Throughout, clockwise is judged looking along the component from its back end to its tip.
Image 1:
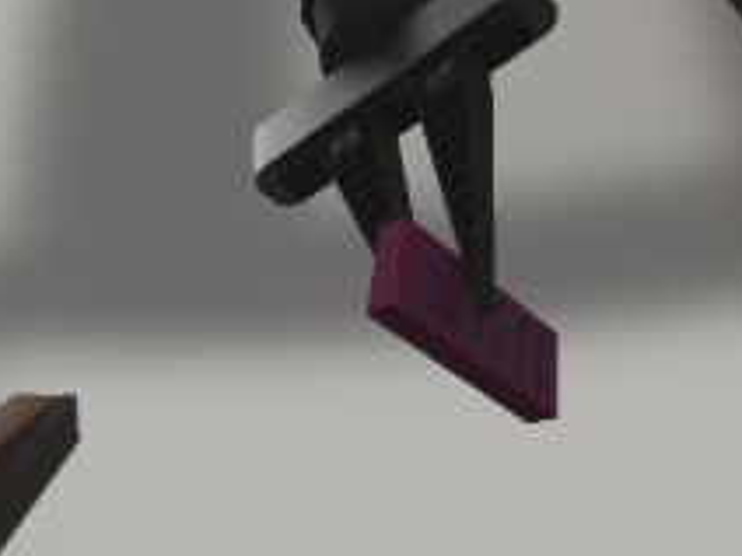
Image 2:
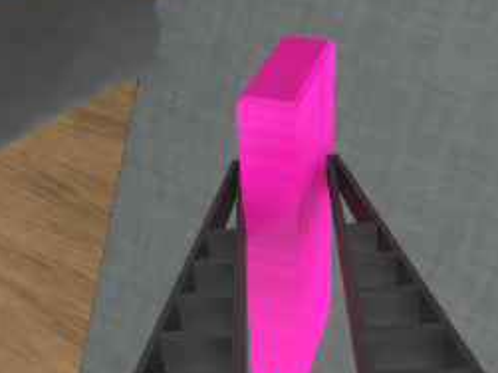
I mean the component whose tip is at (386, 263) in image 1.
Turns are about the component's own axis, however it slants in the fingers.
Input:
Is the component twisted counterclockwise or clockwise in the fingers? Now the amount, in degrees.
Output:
Counterclockwise, 19°
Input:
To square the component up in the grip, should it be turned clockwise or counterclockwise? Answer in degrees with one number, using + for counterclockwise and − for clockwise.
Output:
-19
